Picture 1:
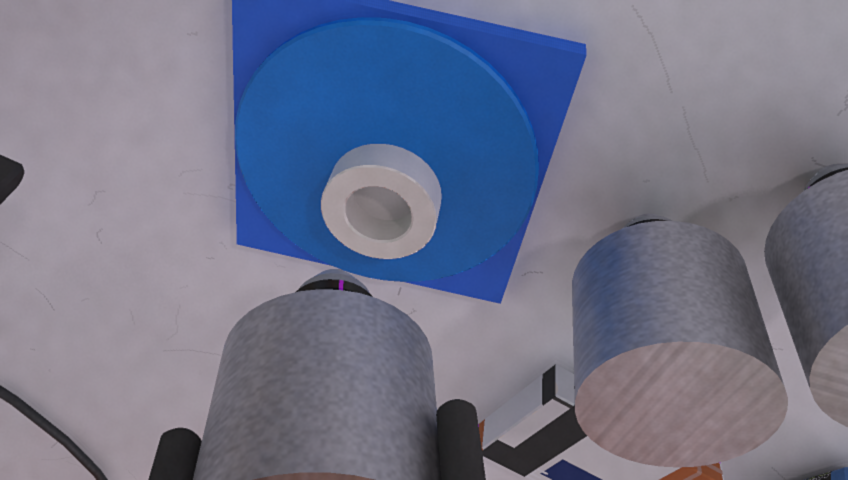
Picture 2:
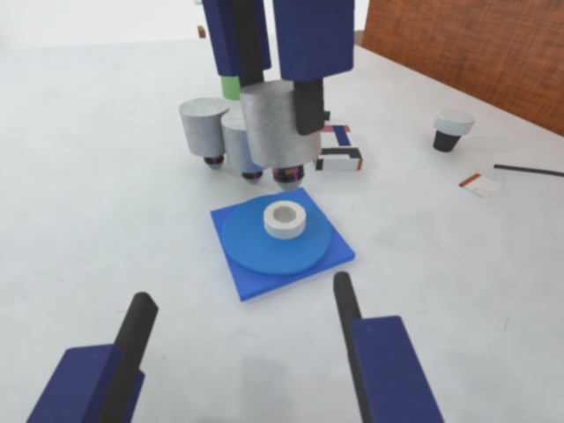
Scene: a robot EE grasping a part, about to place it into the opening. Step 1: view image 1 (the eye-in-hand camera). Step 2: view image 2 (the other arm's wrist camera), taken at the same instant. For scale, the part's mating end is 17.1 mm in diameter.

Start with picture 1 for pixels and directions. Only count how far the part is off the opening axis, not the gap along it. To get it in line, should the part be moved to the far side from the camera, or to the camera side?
To the camera side, 2.1 mm.

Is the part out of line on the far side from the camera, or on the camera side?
On the far side from the camera, 2.1 mm.

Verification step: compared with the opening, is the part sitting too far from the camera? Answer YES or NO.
YES

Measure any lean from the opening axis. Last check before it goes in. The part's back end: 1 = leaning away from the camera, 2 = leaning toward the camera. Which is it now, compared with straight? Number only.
2

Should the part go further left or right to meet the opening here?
right

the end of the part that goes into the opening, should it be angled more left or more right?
right

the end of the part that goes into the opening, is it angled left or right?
left

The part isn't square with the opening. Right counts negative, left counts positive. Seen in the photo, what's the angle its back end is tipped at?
-11°
